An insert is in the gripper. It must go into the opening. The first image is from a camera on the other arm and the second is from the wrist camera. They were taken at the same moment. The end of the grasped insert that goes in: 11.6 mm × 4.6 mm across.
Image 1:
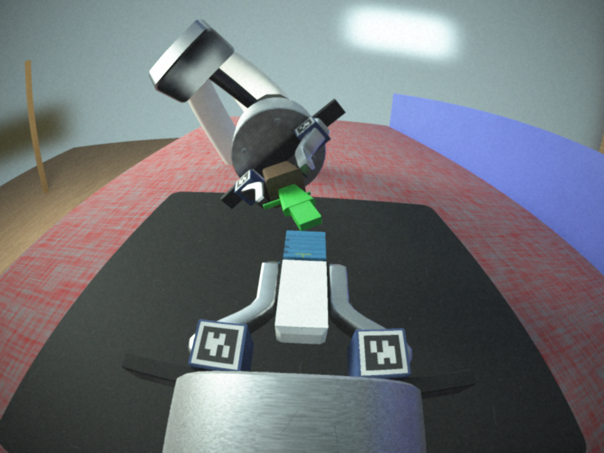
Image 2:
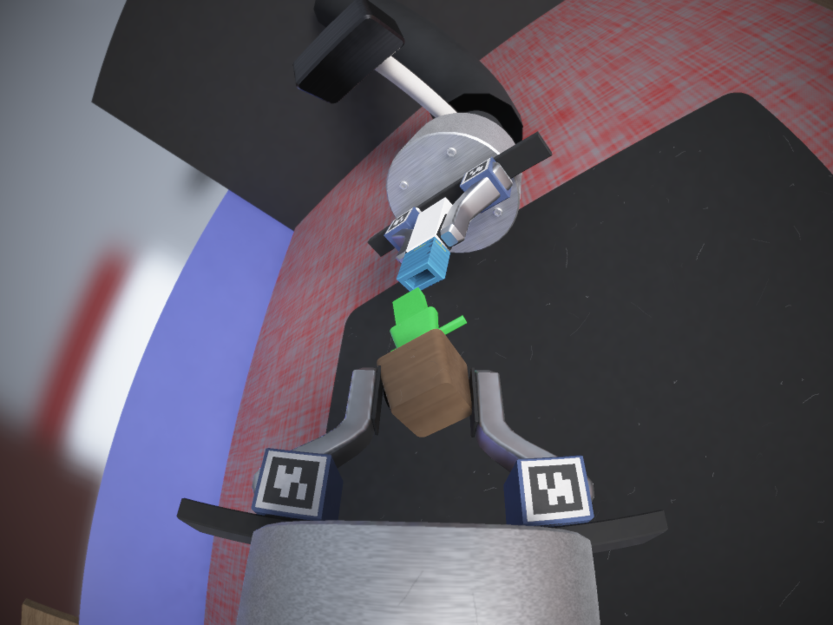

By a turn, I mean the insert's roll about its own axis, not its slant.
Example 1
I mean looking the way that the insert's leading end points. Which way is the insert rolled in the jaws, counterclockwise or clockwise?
Counterclockwise

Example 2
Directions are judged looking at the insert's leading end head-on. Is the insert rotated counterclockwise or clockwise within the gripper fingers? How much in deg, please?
30° clockwise

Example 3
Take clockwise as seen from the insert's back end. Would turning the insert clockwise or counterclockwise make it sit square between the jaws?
Clockwise
